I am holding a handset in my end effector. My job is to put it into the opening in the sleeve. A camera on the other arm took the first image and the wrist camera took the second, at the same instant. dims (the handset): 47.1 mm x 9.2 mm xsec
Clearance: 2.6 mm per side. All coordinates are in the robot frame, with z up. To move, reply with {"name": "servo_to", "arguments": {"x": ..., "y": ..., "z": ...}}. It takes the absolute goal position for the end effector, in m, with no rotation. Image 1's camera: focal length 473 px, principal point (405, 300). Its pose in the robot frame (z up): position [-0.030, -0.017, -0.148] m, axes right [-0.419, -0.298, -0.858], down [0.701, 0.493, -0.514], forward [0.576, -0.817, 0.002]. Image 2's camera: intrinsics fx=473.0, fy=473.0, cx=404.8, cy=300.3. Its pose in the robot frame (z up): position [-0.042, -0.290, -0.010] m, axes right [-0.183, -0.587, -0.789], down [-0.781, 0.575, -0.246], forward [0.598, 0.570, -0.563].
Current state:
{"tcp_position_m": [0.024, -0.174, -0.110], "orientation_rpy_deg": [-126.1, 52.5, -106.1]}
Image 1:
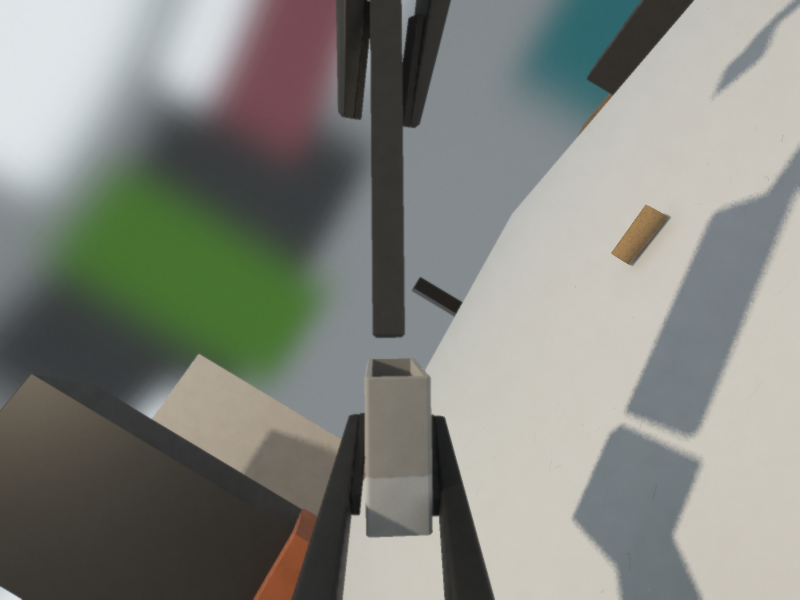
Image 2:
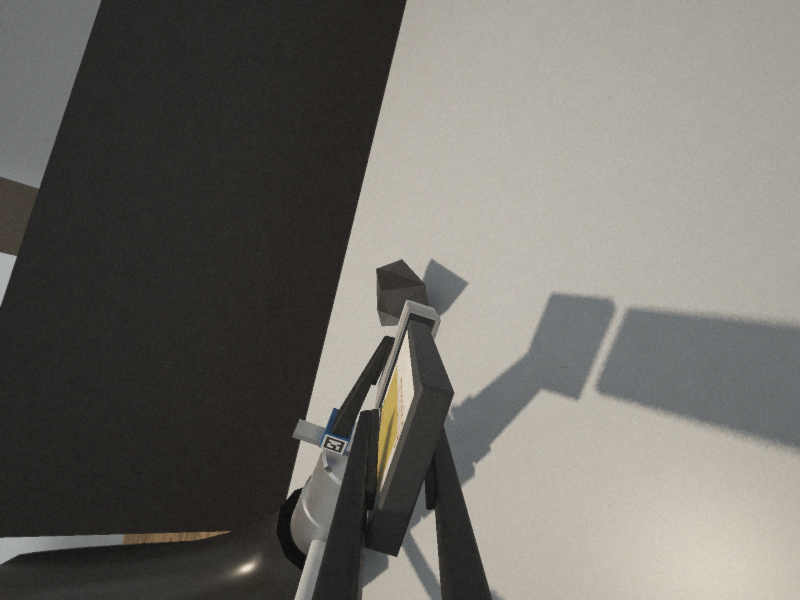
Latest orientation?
[-126.1, 52.5, -106.1]
